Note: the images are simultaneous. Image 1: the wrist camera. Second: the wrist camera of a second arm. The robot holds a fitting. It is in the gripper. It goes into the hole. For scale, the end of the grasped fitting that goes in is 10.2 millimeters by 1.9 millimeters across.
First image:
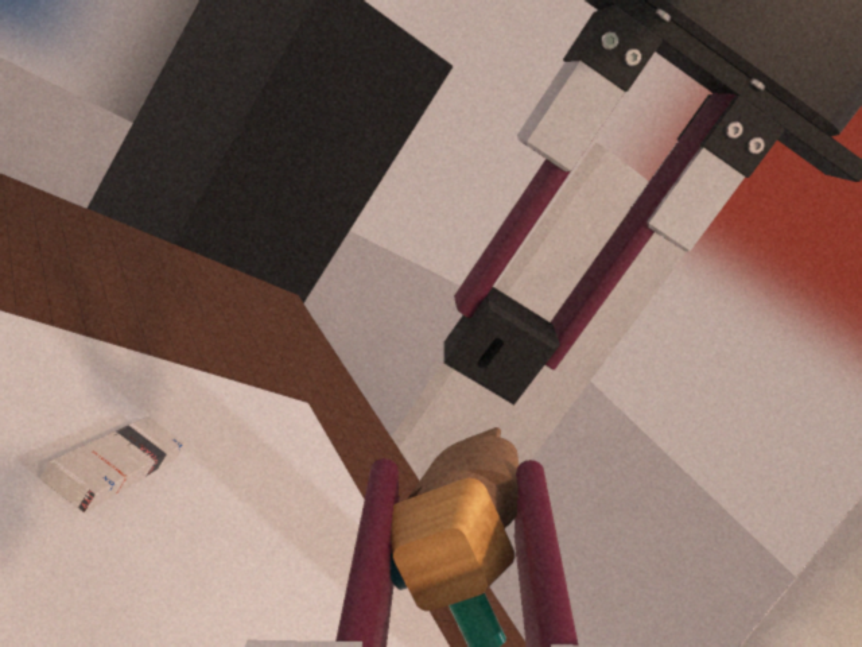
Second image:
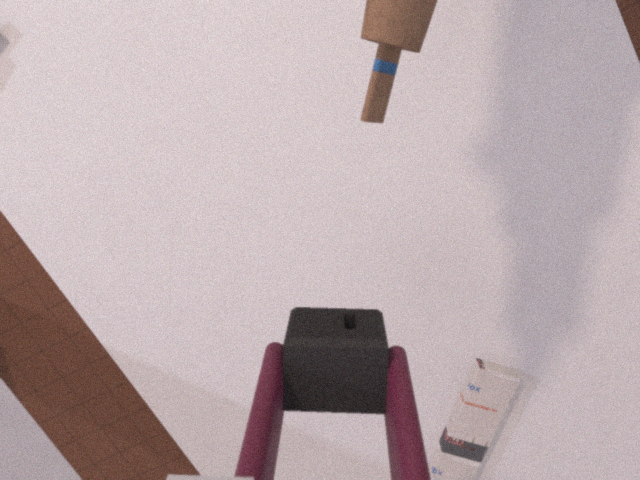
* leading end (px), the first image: (481,436)
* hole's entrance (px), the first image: (490,353)
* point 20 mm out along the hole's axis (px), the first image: (493,381)
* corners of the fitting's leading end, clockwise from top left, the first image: (462,439), (498,426), (501,432), (465,446)
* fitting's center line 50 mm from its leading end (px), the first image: (452,529)
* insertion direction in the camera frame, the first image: [0.02, -0.36, 0.93]
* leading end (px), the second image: (371,122)
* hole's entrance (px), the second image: (349,320)
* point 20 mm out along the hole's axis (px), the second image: (351,248)
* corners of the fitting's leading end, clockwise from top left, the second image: (359,120), (377,121), (383,123), (365,122)
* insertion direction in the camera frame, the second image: [-0.02, 0.97, 0.25]
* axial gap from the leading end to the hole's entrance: 52.4 mm
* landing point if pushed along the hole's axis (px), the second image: (364,318)
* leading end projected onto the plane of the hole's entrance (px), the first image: (474,352)

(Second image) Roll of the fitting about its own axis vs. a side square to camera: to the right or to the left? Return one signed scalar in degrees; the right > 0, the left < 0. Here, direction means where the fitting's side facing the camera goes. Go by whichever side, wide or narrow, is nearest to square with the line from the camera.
-27.9

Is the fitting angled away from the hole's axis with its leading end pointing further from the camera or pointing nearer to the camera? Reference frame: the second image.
further

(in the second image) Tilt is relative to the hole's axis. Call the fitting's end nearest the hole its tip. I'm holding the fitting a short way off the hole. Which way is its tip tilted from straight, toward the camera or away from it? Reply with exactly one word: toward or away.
away

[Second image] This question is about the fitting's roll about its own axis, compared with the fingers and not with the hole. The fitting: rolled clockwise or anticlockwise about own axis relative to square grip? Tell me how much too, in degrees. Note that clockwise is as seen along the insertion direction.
anticlockwise, 24.6°

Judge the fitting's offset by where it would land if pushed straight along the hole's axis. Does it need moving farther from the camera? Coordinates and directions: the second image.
No.

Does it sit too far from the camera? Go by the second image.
Yes.

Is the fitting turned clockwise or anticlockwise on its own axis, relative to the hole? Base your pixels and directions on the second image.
clockwise
